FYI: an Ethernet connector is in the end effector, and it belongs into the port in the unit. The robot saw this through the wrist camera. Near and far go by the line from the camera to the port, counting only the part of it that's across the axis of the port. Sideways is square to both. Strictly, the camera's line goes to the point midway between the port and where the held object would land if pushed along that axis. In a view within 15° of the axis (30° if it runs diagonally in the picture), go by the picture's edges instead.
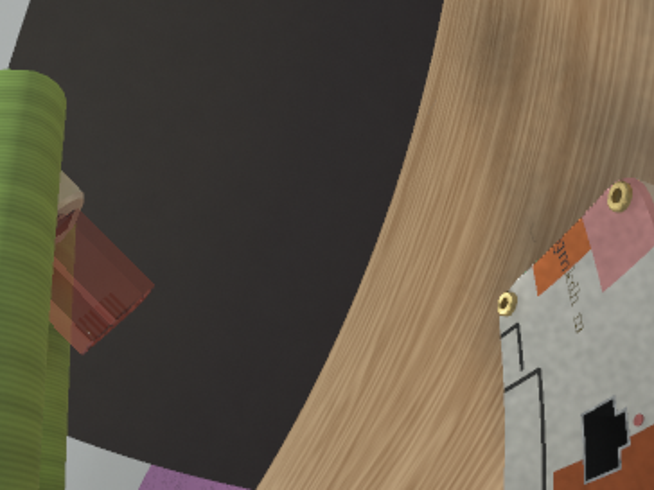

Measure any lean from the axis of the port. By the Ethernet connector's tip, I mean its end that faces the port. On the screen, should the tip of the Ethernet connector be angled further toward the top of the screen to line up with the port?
Yes
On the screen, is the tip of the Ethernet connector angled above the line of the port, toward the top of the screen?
No
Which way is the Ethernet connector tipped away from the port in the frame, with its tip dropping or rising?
dropping
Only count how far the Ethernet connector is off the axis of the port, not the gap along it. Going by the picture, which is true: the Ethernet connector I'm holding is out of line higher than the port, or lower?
higher
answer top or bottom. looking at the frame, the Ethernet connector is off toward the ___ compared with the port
top
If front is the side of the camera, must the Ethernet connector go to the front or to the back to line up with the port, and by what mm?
To the front, 1.9 mm.
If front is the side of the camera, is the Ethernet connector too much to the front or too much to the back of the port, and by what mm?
Too much to the back, 1.9 mm.
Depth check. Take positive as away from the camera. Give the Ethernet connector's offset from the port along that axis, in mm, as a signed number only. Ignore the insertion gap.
+1.9
